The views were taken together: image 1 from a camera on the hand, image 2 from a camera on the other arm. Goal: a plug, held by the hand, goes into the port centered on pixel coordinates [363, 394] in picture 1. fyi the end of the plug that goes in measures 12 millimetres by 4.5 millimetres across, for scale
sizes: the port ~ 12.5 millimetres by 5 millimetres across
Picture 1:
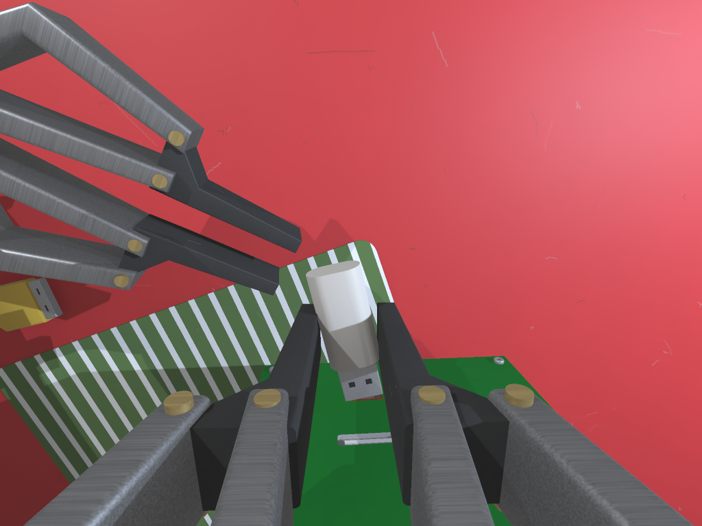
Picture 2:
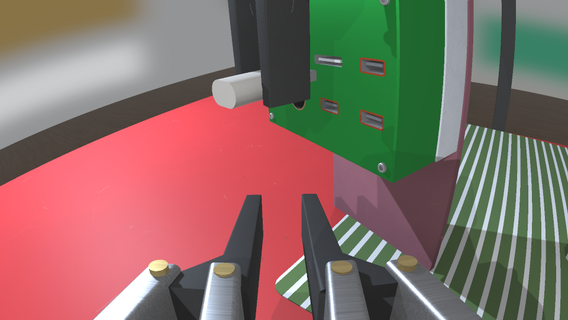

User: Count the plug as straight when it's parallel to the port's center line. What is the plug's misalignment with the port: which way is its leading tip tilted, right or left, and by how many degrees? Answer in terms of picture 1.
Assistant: Right, 12 degrees

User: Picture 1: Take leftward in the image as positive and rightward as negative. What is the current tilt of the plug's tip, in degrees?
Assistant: -12°

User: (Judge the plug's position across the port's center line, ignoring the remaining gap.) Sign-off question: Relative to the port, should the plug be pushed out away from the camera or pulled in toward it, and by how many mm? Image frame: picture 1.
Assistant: Out away from the camera, 17.7 mm

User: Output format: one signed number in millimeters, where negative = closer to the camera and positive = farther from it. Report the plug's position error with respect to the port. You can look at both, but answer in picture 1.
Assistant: -17.7

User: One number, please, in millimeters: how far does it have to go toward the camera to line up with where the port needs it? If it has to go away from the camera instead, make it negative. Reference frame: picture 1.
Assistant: -17.7 mm
